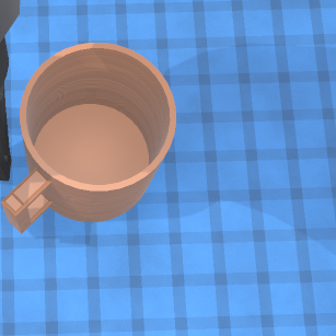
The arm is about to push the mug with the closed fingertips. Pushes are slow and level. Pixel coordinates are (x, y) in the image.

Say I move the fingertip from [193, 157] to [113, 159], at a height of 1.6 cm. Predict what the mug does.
It slides along with almost no turn.
